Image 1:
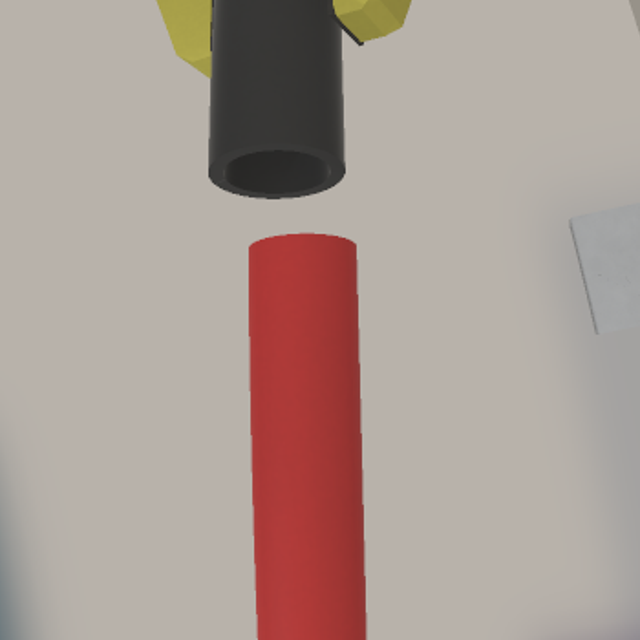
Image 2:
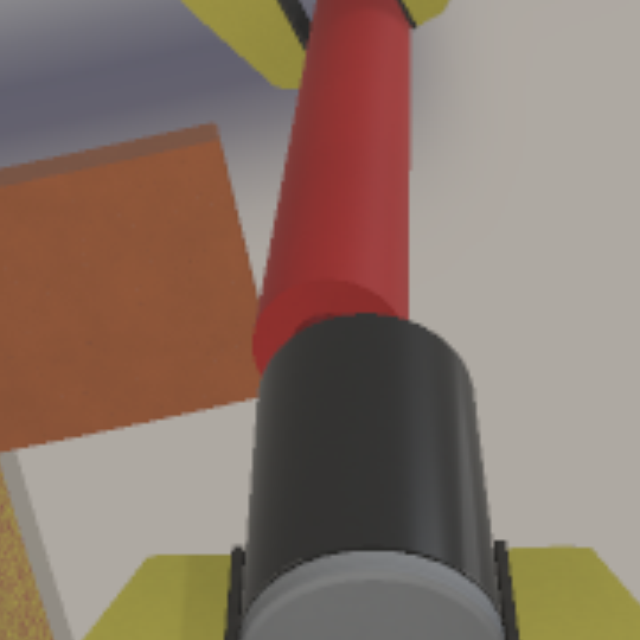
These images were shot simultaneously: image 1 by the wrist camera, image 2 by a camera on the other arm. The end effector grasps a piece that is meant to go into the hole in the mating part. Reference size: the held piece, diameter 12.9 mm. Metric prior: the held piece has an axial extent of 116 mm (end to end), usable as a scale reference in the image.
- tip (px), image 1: [302, 248]
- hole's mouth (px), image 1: [276, 173]
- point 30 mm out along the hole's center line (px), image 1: [279, 411]
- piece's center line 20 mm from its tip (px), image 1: [305, 413]
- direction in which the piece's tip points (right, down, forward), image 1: [-0.03, -1.00, -0.04]
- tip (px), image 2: [330, 348]
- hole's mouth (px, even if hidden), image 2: [366, 405]
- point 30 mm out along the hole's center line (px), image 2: [362, 226]
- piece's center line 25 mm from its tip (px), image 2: [341, 227]
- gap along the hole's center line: 10.2 mm
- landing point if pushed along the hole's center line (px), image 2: [329, 417]
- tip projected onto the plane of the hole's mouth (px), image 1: [301, 171]

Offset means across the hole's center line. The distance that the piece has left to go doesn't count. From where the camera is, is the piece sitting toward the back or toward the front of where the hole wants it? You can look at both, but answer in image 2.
back

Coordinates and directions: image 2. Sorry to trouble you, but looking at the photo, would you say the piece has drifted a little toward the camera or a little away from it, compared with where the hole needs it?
away

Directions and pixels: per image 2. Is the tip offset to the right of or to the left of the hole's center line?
left

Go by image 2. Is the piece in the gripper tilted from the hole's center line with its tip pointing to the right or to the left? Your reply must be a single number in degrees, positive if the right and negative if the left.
-2

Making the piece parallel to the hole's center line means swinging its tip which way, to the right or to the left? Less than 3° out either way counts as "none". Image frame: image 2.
none

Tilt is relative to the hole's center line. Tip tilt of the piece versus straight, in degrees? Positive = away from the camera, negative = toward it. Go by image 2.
-4°

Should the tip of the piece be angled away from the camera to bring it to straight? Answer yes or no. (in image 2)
yes
